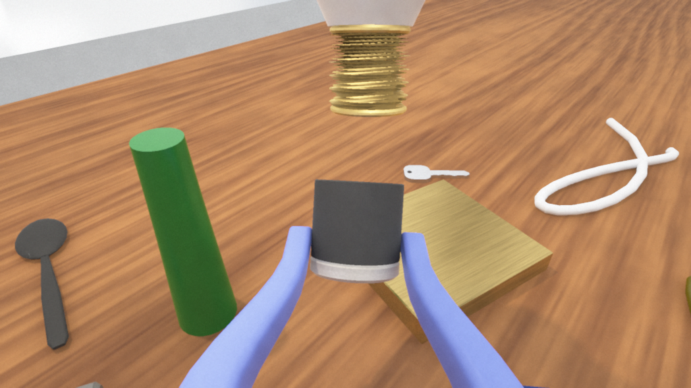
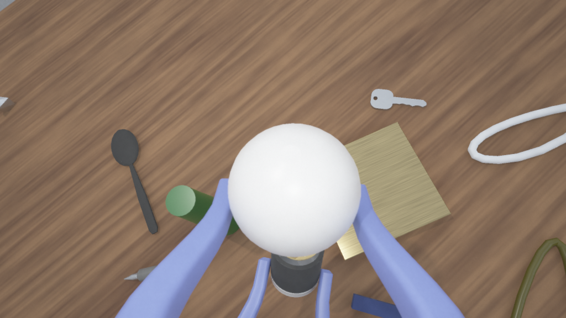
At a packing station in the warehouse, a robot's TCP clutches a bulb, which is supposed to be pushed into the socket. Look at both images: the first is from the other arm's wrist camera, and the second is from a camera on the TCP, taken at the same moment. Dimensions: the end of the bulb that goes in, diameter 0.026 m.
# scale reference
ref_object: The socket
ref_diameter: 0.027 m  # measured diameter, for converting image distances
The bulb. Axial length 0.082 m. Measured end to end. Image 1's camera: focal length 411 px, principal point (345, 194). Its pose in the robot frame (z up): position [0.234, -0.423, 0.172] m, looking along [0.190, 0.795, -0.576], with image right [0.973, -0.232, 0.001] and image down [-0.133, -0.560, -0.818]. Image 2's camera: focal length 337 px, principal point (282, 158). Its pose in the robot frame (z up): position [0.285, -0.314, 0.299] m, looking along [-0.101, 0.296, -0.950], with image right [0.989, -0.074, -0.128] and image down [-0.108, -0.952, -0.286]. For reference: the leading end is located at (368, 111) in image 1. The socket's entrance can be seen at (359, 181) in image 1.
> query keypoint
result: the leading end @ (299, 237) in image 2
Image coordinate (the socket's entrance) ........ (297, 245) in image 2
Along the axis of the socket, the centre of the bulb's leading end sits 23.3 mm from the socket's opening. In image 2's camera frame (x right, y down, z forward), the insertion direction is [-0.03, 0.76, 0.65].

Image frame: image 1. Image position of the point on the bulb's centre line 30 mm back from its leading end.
(370, 12)

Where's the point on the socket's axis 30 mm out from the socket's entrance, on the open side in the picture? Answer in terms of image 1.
(364, 97)

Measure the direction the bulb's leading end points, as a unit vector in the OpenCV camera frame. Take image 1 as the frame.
[0.00, 0.94, 0.34]

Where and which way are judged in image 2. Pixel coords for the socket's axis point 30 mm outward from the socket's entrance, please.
(301, 212)

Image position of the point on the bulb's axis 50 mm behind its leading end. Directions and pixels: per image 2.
(294, 196)

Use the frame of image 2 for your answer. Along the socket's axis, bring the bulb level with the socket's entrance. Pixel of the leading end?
(296, 261)

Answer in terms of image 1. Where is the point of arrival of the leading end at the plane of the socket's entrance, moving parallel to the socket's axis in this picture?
(364, 181)

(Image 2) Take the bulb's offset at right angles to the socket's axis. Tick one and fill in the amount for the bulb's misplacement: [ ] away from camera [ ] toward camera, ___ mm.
Toward camera, 11.1 mm

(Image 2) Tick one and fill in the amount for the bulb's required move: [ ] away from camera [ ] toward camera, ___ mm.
Away from camera, 11.1 mm

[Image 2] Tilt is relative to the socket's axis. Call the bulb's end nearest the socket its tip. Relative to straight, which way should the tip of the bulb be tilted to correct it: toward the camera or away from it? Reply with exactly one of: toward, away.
toward

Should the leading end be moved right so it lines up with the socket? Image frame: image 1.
No

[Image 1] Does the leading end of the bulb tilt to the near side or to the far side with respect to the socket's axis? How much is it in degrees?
Far side, 18.5°

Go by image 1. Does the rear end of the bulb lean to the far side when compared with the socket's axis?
No

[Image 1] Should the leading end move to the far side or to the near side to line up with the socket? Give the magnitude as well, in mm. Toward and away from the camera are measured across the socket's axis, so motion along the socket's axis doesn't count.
Far side, 11.0 mm

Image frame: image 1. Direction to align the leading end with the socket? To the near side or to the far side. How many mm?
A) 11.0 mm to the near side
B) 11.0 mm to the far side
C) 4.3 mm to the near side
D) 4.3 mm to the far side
B
